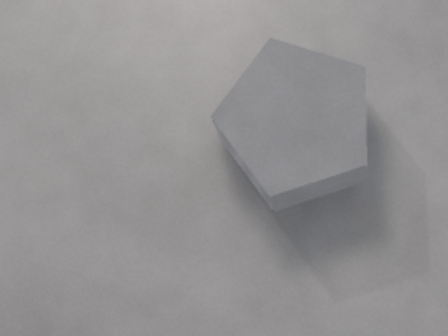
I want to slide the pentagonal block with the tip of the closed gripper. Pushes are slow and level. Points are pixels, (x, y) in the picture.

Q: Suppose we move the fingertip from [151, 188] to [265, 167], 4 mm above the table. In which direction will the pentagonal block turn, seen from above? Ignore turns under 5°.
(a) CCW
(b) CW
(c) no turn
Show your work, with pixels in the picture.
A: In the picture, it goes mostly right.
The center of mass is at [297, 126]. Projected to the push's height, it's at [297, 134].
The push's line passes below the center of mass.
Pushing right, below the center of mass, turns it counterclockwise.
Answer: a
